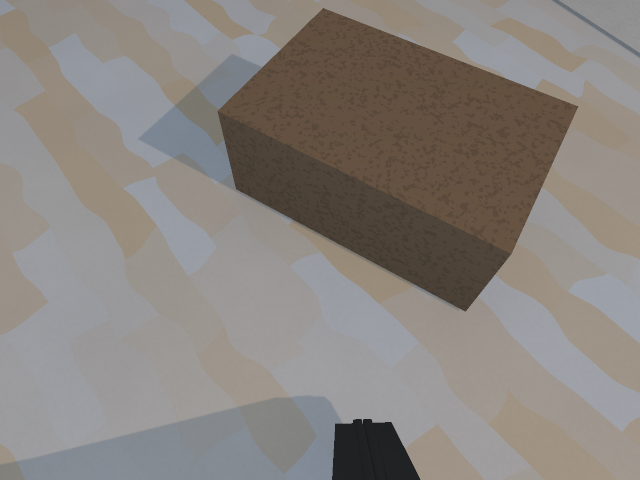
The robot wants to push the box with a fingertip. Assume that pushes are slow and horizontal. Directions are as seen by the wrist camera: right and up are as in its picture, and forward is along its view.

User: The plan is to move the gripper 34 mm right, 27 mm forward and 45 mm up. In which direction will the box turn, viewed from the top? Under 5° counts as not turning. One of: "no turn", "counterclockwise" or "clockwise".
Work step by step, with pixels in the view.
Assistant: The push goes from (362, 450) to (485, 220).
In the view, it goes mostly up.
The center of mass is at (390, 151). Projected to the push's height, it's at (385, 174).
The push's line passes right of the center of mass.
Pushing up, right of the center of mass, turns it counterclockwise.
Answer: counterclockwise

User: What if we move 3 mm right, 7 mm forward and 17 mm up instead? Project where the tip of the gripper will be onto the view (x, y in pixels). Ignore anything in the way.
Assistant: (371, 354)

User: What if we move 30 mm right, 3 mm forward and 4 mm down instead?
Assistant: (512, 460)

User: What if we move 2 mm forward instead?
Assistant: (361, 445)
